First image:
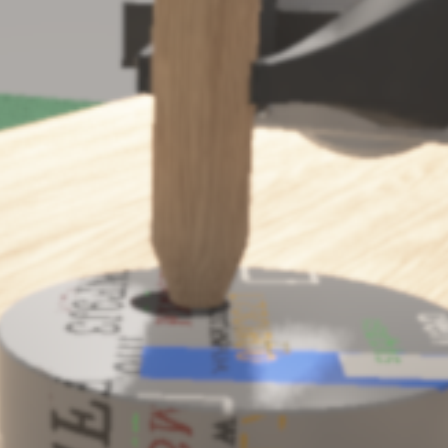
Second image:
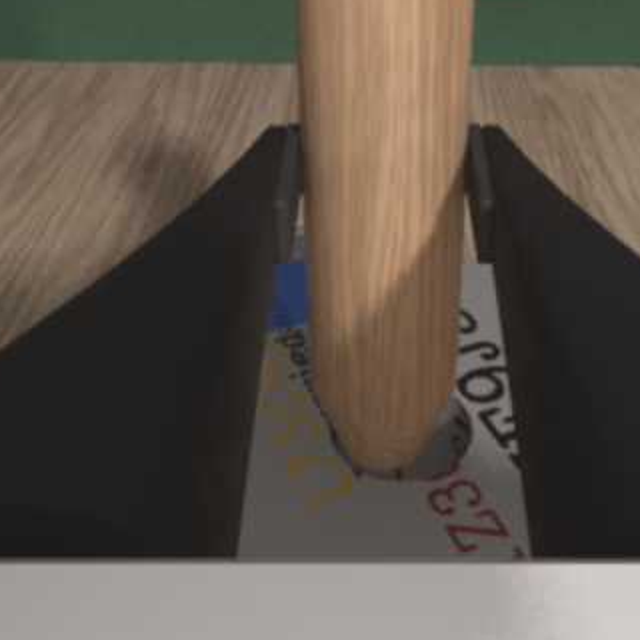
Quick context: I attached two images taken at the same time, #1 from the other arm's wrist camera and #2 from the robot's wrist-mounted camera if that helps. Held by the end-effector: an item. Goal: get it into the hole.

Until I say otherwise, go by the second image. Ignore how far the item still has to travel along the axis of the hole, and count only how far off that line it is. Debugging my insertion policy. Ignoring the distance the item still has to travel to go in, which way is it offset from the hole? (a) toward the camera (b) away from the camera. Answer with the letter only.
a
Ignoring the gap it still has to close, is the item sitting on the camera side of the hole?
Yes
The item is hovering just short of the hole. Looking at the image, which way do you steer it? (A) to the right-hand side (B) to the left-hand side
A
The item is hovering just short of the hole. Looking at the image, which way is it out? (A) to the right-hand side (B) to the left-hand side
B
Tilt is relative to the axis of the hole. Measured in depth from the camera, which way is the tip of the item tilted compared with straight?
Toward the camera
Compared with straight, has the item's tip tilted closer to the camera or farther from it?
Closer to the camera.
